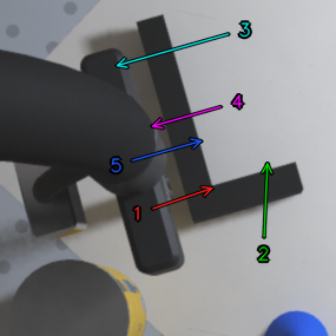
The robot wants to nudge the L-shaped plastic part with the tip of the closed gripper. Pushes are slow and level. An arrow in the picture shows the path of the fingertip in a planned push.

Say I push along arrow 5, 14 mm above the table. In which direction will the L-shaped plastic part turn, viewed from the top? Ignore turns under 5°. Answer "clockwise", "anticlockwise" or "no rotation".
no rotation

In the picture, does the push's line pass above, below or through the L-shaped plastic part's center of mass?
Through it

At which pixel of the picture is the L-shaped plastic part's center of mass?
[202, 140]

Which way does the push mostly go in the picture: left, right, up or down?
right

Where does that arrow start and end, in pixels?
From [132, 160] to [200, 141]
